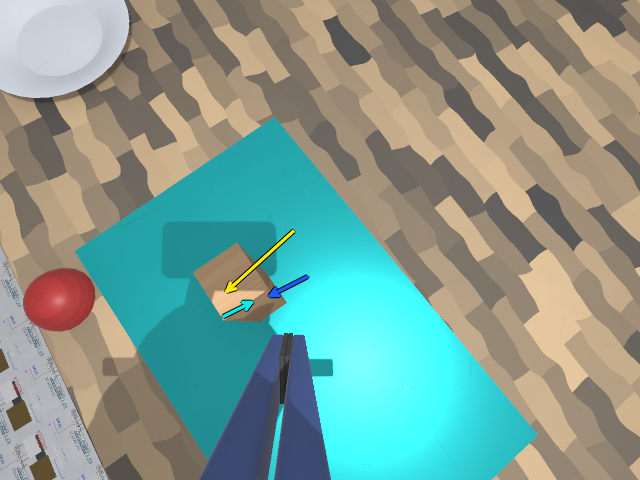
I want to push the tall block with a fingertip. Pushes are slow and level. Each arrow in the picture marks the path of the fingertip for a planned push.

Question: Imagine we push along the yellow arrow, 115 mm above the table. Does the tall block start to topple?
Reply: Yes.

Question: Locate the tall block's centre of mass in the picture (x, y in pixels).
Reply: (251, 291)
